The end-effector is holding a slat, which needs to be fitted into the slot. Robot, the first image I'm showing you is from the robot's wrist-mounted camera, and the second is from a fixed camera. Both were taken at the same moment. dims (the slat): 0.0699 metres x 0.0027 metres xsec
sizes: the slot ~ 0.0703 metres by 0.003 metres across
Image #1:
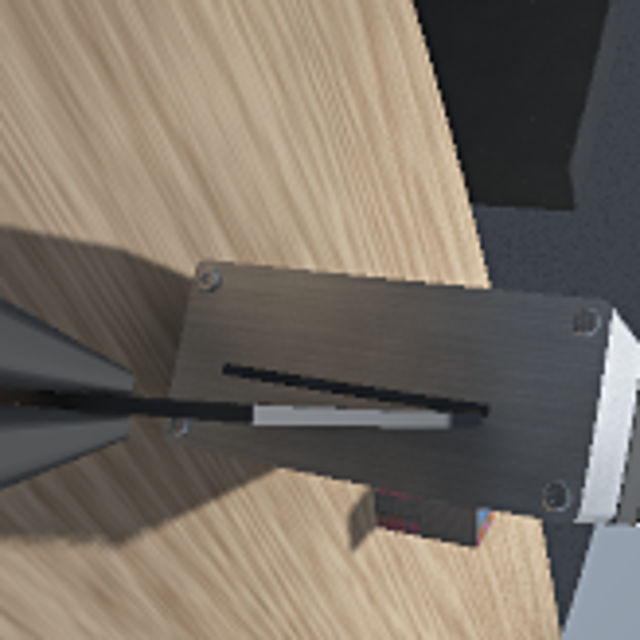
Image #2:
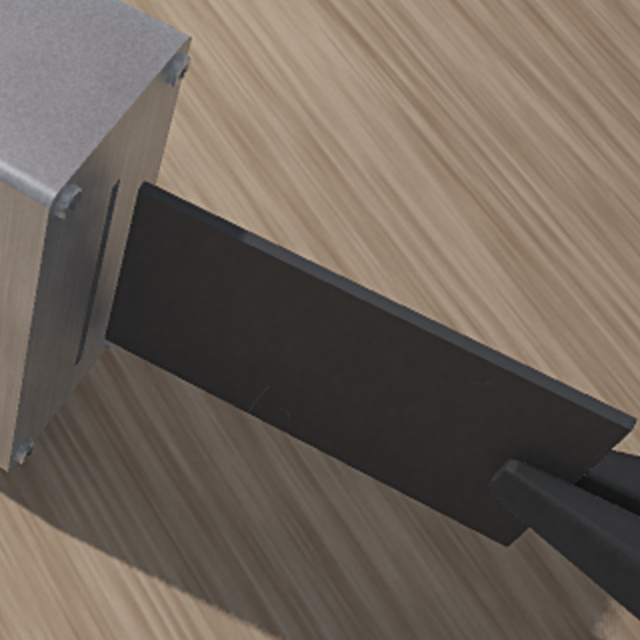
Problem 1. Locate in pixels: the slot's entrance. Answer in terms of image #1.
(348, 389)

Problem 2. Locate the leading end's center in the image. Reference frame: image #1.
(339, 414)

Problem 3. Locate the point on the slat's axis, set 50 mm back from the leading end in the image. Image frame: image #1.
(224, 409)

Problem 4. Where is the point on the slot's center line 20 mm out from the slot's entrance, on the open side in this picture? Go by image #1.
(312, 378)

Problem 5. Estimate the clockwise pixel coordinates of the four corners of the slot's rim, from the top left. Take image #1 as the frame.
(224, 362), (490, 404), (487, 418), (222, 374)

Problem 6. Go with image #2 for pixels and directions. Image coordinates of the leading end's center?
(122, 266)

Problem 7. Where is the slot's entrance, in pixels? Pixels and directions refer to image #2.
(95, 280)

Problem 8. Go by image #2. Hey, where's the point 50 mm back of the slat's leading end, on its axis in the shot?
(340, 375)

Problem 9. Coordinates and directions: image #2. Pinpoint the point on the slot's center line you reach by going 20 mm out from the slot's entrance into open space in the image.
(176, 328)

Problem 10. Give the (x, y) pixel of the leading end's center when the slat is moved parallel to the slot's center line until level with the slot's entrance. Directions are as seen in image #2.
(111, 260)

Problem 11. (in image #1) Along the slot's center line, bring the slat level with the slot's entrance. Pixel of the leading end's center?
(344, 415)

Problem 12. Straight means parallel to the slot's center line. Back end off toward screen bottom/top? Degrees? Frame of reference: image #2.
Toward screen top, 4°

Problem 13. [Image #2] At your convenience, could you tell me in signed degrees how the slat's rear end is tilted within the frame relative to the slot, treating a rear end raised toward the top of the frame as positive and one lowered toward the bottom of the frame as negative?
+4°

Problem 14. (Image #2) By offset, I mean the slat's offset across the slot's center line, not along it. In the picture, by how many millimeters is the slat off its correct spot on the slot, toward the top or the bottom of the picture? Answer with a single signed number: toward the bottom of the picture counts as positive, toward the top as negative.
-5.4 mm

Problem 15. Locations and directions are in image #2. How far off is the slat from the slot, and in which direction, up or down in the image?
5.4 mm up

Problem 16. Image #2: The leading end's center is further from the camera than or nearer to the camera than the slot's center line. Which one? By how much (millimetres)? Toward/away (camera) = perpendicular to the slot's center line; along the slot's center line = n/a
further, 3.0 mm

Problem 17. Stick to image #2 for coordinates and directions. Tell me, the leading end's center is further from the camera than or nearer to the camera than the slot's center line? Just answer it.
further

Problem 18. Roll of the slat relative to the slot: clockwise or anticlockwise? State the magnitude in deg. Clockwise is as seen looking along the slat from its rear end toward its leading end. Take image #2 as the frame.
anticlockwise, 6°

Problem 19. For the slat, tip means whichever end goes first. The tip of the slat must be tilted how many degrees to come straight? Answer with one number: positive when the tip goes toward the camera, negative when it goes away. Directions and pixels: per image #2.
-4°

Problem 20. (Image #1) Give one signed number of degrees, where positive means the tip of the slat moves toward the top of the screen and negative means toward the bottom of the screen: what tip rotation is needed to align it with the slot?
-5

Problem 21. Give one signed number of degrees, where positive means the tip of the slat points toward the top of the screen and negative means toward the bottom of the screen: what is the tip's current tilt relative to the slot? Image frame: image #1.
5
